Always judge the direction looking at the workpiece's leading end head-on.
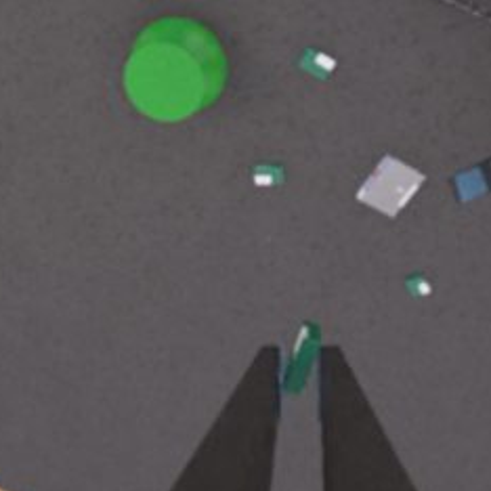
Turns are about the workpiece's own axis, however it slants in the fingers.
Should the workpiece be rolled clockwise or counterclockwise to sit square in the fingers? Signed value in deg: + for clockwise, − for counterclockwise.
19.7
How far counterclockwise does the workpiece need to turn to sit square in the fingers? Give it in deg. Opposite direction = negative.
-19.7
